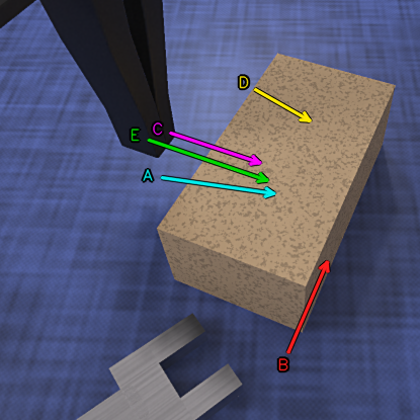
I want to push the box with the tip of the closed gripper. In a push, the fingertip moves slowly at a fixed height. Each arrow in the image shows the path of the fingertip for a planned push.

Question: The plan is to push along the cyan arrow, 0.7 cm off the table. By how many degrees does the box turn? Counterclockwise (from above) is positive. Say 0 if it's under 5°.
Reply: 0
